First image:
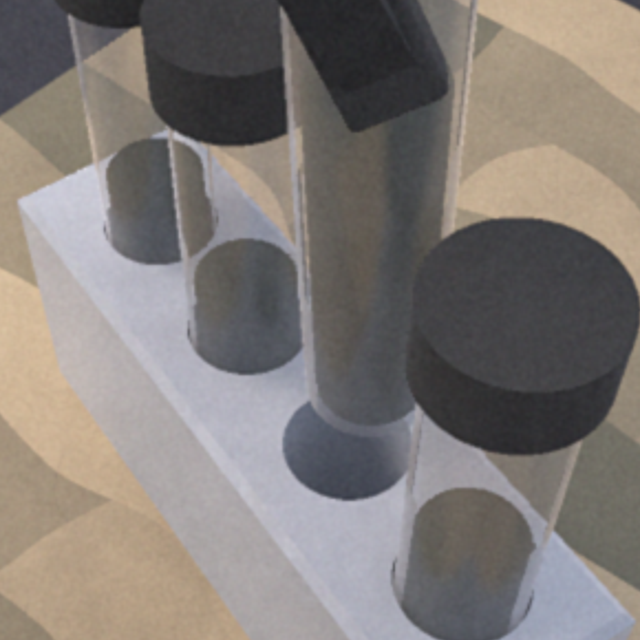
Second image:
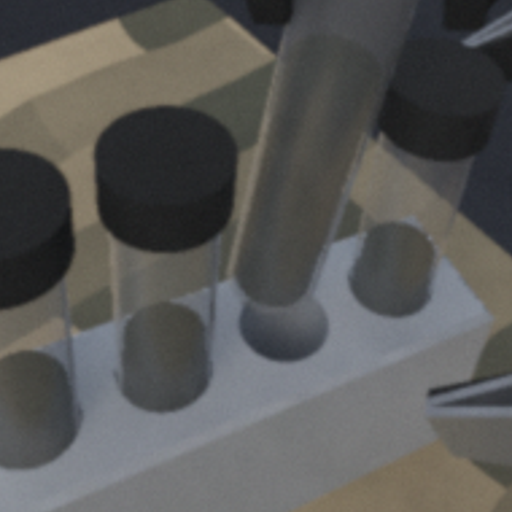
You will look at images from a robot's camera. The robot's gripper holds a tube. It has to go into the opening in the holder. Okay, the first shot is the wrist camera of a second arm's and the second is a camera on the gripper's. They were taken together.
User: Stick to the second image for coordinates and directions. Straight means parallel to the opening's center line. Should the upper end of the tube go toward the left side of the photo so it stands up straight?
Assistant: Yes
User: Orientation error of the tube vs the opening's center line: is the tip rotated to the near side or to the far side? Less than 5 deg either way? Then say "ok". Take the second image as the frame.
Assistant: ok
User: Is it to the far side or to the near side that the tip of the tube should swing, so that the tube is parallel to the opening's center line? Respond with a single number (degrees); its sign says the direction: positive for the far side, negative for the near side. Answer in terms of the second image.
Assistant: -2
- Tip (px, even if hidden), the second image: (271, 279)
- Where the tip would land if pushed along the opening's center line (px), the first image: (367, 422)
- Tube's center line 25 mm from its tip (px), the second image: (291, 211)
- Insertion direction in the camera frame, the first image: [0.05, 0.57, 0.82]
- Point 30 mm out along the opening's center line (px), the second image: (296, 239)
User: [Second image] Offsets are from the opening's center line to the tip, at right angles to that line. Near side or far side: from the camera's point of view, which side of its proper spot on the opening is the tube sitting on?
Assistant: Far side
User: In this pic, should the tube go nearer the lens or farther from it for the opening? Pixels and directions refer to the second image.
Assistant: Nearer
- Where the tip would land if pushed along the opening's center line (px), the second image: (267, 308)
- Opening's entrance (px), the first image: (347, 444)
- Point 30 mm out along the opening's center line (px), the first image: (354, 331)
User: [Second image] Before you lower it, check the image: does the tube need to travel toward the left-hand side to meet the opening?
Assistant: No
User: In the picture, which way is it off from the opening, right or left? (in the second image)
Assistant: left
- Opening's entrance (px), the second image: (284, 323)
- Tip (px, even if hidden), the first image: (371, 382)
